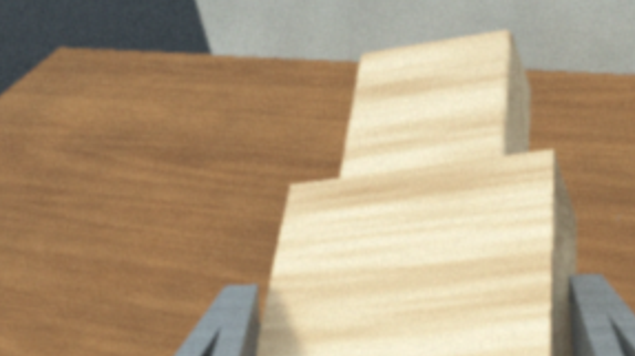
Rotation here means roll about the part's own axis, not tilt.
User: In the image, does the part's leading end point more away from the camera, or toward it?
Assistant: away
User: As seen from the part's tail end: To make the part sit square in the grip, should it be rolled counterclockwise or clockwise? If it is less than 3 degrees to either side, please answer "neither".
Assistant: clockwise
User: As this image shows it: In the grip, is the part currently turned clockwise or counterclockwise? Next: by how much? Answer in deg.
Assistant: 16 degrees counterclockwise
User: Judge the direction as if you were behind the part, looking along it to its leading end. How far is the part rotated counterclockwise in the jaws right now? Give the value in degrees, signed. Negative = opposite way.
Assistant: 16
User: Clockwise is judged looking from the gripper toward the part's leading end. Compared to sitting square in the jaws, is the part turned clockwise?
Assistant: no
